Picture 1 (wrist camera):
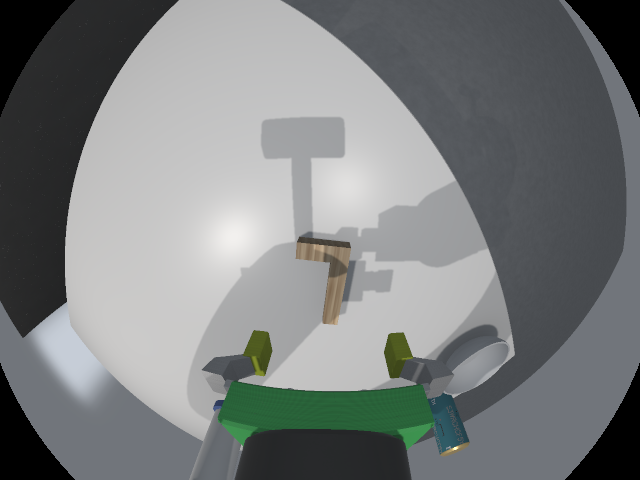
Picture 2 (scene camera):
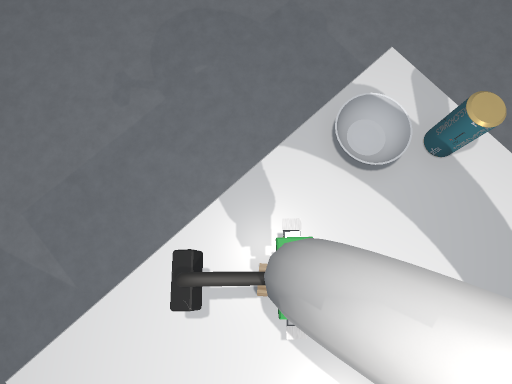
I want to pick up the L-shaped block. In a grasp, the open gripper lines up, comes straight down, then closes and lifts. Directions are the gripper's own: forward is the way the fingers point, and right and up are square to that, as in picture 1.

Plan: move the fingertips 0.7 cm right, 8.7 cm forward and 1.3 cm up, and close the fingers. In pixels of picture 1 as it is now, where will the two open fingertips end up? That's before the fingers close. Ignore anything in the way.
[297, 269] and [375, 270]

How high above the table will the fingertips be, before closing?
0.3 cm

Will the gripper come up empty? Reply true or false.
false
